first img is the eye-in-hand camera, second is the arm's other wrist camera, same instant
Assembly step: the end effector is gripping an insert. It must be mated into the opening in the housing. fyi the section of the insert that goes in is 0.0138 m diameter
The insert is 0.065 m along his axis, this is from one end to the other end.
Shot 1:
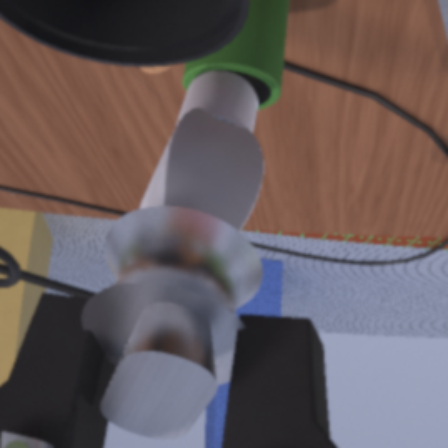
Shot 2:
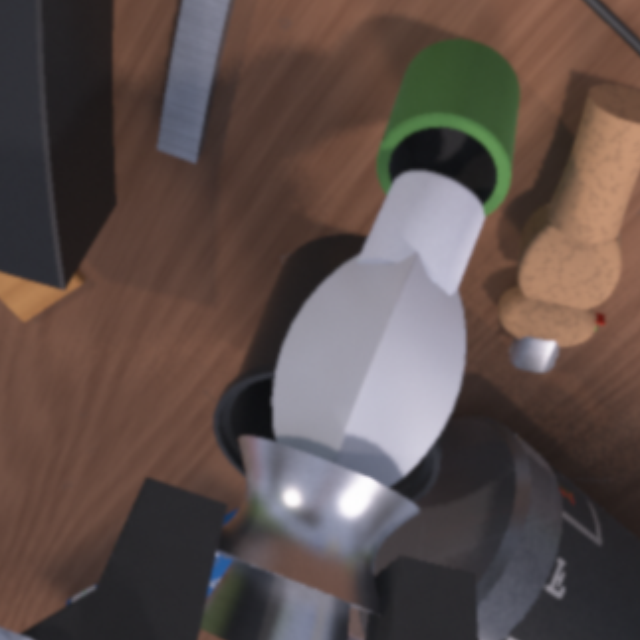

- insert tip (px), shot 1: [222, 99]
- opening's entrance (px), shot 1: [231, 90]
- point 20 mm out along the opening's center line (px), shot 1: [221, 187]
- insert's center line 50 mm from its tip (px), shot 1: [173, 308]
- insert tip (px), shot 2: [439, 199]
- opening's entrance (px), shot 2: [442, 173]
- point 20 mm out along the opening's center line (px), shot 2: [423, 265]
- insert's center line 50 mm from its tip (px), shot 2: [305, 540]
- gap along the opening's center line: 3 mm
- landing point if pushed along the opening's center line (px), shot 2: [442, 186]
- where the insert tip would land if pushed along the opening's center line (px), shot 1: [224, 85]
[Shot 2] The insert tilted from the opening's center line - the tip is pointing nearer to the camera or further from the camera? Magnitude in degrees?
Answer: nearer, 25 degrees
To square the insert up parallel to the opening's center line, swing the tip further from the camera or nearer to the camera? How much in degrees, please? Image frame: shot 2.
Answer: further, 25 degrees
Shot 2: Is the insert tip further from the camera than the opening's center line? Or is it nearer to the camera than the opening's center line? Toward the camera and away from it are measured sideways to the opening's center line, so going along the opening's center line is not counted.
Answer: further
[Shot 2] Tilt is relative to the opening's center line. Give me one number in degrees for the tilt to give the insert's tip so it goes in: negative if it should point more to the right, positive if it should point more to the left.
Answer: +10°
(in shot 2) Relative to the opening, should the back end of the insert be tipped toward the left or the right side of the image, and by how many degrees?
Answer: Toward the right side, 10 degrees
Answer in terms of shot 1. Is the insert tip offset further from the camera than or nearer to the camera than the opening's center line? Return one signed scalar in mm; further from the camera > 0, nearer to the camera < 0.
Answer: -2
